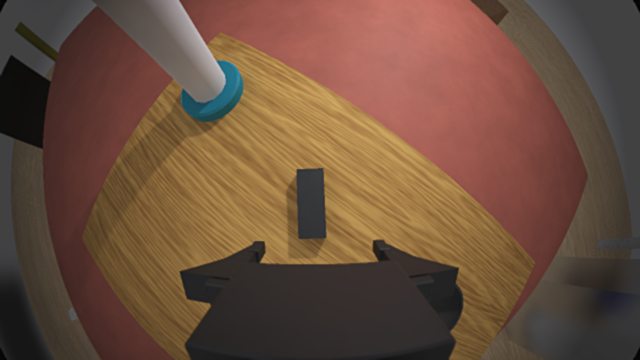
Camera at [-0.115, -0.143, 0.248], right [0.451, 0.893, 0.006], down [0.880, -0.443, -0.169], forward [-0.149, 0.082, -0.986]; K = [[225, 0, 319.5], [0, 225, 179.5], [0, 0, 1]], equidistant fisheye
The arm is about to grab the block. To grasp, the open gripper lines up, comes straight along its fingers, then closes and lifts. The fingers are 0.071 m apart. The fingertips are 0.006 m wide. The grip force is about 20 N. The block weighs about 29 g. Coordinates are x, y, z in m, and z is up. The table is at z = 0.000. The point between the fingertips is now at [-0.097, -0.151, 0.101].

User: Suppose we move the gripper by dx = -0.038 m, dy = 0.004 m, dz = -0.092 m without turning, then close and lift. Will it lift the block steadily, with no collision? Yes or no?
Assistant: Yes

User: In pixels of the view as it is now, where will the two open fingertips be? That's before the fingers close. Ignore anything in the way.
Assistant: [273, 202] and [339, 202]

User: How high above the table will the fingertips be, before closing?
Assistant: 0.008 m
